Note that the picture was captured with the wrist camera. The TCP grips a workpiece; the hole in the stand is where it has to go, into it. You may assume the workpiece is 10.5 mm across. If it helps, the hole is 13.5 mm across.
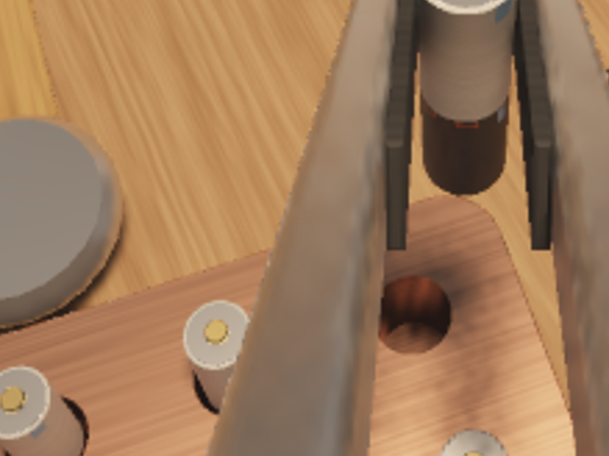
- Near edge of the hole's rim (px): (412, 354)
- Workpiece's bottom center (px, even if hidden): (464, 157)
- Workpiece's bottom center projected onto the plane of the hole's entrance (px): (462, 343)

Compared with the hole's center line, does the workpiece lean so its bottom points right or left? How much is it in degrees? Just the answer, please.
0 degrees
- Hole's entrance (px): (411, 314)

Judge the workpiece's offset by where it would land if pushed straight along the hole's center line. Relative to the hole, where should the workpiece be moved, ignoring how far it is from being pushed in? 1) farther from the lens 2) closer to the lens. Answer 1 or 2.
1

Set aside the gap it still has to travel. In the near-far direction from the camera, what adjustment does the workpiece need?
Move it farther from the camera.
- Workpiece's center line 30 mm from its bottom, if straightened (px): (465, 37)
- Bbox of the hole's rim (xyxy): [372, 275, 451, 354]
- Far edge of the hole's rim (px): (411, 275)
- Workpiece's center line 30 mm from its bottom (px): (465, 37)
